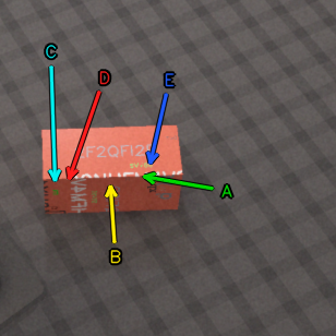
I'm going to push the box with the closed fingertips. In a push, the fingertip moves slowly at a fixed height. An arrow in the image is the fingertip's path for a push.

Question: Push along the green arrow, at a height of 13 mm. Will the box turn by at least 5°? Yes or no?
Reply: No
